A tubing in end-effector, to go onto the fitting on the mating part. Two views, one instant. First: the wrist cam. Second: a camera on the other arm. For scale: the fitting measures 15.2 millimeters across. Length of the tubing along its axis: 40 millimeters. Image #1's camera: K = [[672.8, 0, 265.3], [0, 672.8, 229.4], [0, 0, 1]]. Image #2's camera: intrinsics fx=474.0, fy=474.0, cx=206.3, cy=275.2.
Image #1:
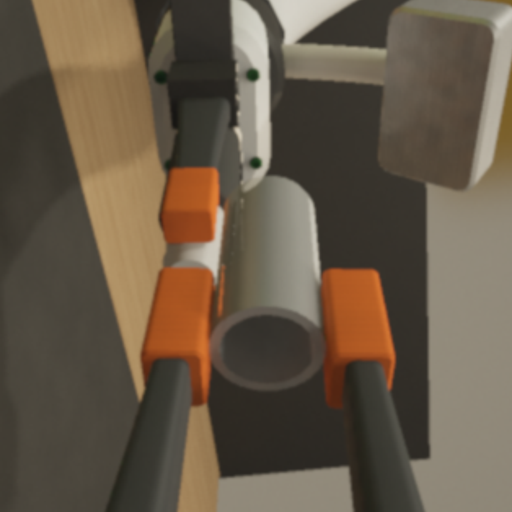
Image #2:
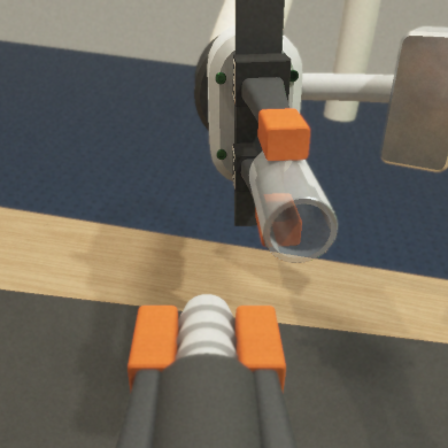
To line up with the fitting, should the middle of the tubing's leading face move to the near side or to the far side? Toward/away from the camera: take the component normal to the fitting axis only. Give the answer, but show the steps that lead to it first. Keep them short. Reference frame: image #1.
Image #1: leading end at (268, 214), fitting at (190, 279)
Image #2: leading end at (300, 231), fitting at (206, 312)
Let g be the gap along the axis, d the offset away from image #1's camera, and s the offset to the right in image #1
s ≈ 16.8 mm
In image #1 it looks -15.7 mm out along the axis: 0.62 g + 0.78 d - 0.06 s = -15.7
In image #2 it looks 24.1 mm across the axis (right is positive): -1.0 d - 0.1 s = 24.1
Solving: g = 8.7 mm, d = -25.8 mm
Final answer: Far side
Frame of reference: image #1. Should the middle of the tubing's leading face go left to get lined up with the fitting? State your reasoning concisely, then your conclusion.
Leading end at (268, 214), fitting at (190, 279)
Gap along the axis ≈ 9.0 mm
Pushed straight on, it lands at (268, 192)
Its miss has a component of 72.2 px right
Scale that way ≈ 4.28 px/mm
Offset = 72.2 / 4.28 = 16.9 mm
Final answer: Yes
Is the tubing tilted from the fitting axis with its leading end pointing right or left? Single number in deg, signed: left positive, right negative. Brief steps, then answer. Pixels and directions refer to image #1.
Leading end at (268, 214)
30 mm back along its center line: (267, 308)
If it were straight, that would be at (272, 306)
The difference has a component of 4.1 px left
At about 5.67 px/mm, that's 4.1 / 5.67 = 0.7 mm
Its rear end leans asin(0.7 / 30) = 1° that way, so its leading end points right
Final answer: -1
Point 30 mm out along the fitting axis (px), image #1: (179, 369)
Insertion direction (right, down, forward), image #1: [-0.02, -0.56, 0.83]
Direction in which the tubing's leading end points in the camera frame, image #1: [0.01, -0.57, 0.82]
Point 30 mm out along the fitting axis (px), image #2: (206, 252)
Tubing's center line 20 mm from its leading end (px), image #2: (288, 200)
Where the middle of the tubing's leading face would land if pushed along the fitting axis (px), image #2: (306, 250)
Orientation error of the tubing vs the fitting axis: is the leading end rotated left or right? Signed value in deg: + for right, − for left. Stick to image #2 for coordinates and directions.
1
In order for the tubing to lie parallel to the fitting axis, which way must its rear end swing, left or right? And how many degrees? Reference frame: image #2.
Right, 1°
